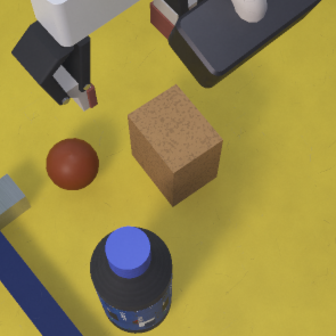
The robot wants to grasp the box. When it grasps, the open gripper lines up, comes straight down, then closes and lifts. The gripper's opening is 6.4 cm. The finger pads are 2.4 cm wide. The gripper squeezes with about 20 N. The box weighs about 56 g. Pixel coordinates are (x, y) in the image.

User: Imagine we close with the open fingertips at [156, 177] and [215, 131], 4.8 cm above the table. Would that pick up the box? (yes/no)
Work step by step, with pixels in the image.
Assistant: Way in: clear.
The fingers overlap it by 2.8 cm from their tips.
Width at the pads: 4.8 cm
Once gripped, the pads press on it head-on.
Weight: about 56 g
Center of mass: [174, 147], 1.4 cm horizontally from the middle of where it's gripped
The pads can hold that.
Answer: yes
